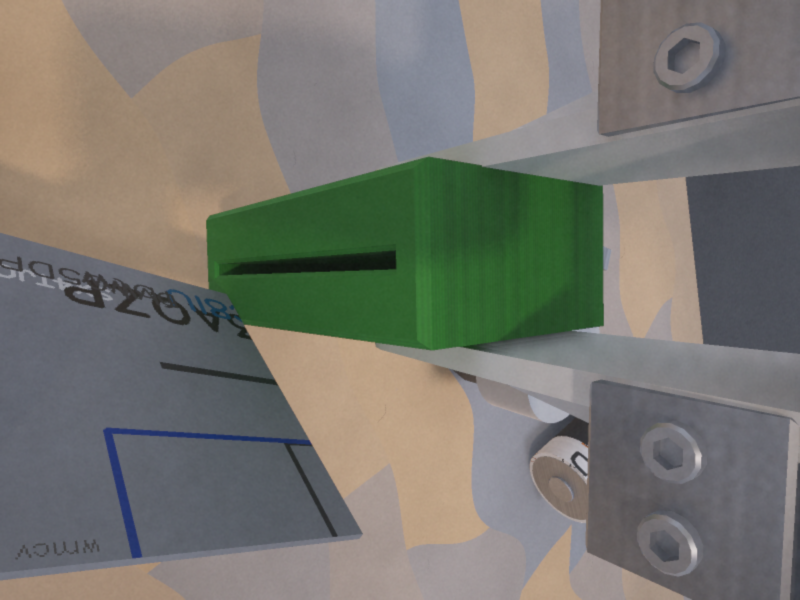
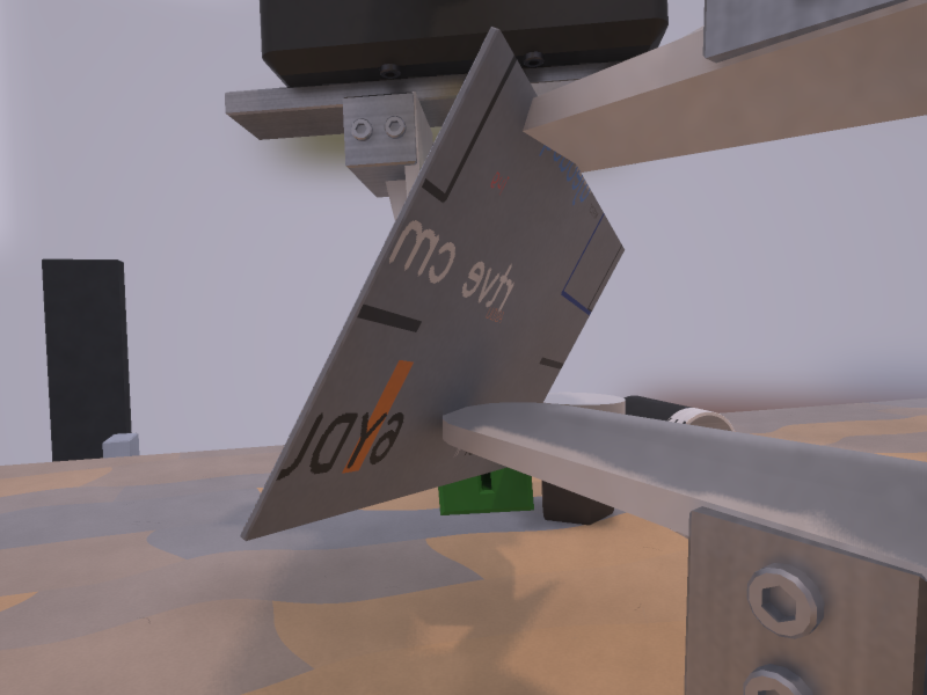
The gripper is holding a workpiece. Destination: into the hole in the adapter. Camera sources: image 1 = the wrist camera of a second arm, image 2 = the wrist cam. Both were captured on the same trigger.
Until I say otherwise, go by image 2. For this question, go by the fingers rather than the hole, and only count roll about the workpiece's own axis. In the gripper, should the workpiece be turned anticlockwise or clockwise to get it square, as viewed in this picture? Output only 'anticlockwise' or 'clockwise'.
anticlockwise
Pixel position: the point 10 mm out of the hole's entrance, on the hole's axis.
[473, 371]
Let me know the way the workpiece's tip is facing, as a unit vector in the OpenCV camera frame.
[0.37, 0.09, 0.93]
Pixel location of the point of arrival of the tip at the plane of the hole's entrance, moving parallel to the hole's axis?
[563, 359]
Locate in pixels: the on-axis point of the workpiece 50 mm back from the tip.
[489, 335]
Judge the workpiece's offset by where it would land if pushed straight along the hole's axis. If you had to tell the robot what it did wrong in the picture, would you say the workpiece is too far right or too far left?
I'd say it's too far right.
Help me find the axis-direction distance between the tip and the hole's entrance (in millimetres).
1.2 mm
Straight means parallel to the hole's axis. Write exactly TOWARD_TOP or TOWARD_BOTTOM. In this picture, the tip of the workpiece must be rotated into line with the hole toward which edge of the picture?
TOWARD_TOP
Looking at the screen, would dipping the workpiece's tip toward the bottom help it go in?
No
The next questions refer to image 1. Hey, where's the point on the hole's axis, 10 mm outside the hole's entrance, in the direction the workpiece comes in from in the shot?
[218, 266]
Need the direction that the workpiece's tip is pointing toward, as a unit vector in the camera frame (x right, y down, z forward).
[0.66, 0.23, 0.72]
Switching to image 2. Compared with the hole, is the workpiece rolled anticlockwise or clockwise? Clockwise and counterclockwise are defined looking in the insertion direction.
Clockwise
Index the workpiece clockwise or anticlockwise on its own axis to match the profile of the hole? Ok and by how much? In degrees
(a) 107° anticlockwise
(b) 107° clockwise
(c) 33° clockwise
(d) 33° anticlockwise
d
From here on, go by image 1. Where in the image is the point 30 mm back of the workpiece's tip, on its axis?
[69, 362]
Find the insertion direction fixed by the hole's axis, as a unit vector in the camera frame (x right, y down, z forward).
[0.77, -0.05, 0.63]
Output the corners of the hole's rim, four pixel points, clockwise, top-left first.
[215, 263], [391, 250], [392, 269], [216, 275]
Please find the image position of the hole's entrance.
[281, 266]
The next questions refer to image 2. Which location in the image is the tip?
[564, 359]
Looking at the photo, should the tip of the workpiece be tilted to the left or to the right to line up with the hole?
To the left.
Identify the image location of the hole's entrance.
[476, 368]
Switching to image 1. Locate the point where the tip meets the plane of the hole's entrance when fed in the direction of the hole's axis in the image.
[287, 390]
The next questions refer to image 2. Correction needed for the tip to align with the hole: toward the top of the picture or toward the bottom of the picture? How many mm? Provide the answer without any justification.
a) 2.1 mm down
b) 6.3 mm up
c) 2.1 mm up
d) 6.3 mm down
a
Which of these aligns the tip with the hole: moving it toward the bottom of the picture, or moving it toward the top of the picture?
Down
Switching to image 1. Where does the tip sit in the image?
[280, 391]
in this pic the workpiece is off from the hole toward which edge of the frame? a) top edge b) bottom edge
b
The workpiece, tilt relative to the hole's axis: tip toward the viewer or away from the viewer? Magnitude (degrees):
Away, 10°
